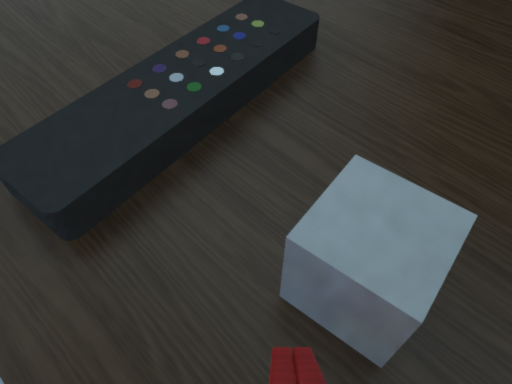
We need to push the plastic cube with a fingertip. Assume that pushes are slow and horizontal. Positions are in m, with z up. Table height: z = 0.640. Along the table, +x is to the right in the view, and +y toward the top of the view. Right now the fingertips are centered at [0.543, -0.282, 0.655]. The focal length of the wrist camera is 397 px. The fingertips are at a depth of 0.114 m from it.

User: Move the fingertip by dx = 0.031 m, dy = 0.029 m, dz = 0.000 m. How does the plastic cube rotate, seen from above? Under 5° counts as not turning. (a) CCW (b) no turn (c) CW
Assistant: a

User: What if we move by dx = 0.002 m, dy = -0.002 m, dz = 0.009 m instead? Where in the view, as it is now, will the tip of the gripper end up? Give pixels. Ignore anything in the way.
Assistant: [302, 373]
